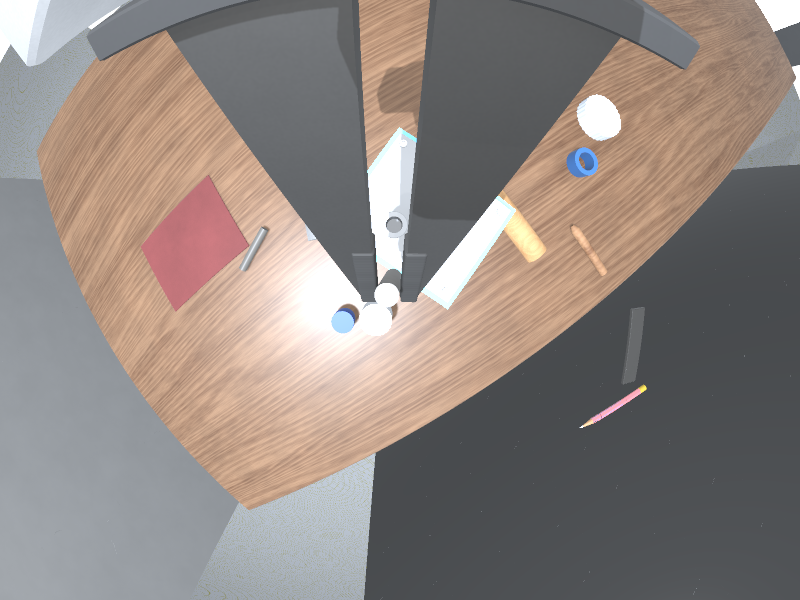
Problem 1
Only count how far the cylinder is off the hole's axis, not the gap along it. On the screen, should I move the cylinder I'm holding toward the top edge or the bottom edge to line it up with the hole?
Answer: top
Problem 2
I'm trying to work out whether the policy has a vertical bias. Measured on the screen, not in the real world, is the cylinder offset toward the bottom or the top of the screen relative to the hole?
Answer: Bottom
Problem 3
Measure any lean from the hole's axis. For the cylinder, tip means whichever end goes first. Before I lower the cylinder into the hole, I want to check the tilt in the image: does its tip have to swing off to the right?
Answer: No
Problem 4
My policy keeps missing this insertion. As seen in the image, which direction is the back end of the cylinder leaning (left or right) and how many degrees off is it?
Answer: Left, 2 degrees
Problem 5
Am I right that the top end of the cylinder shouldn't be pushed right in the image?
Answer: No
